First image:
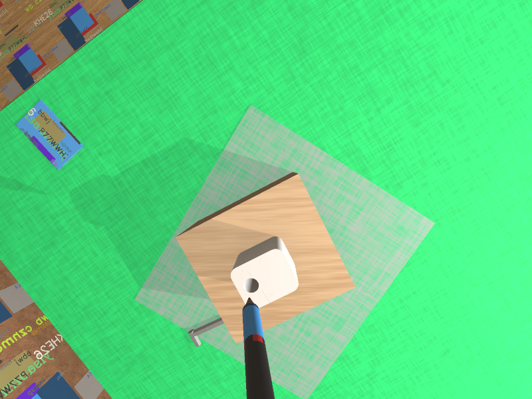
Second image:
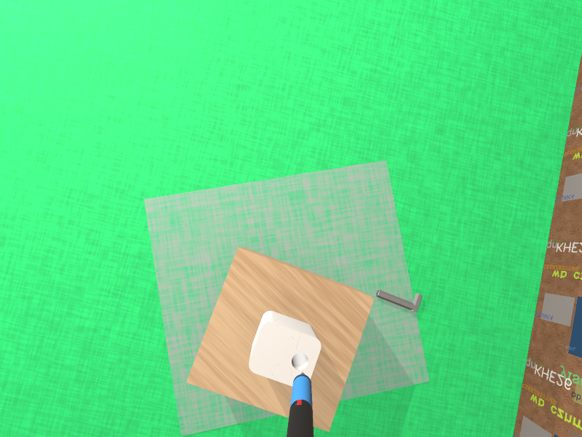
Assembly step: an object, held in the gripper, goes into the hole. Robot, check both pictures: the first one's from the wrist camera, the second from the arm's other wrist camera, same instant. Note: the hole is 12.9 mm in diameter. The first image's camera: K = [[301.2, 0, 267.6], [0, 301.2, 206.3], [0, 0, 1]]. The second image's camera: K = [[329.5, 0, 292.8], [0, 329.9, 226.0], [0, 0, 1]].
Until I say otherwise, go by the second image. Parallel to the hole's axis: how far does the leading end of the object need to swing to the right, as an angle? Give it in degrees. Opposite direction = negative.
-5

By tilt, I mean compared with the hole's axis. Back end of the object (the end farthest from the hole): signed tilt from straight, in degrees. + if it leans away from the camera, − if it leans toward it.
-6°
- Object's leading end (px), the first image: (249, 298)
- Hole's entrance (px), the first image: (251, 285)
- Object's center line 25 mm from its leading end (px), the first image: (250, 312)
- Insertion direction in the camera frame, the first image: [0.02, -0.14, 0.99]
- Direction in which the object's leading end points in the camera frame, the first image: [-0.11, -0.10, 0.99]
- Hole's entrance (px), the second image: (299, 361)
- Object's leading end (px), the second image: (302, 373)
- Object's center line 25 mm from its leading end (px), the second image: (302, 385)
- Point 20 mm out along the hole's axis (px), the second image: (302, 371)
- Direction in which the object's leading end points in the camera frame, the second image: [0.04, 0.14, 0.99]
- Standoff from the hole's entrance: 24.7 mm
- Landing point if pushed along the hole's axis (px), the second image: (299, 361)
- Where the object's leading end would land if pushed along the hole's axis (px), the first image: (251, 285)
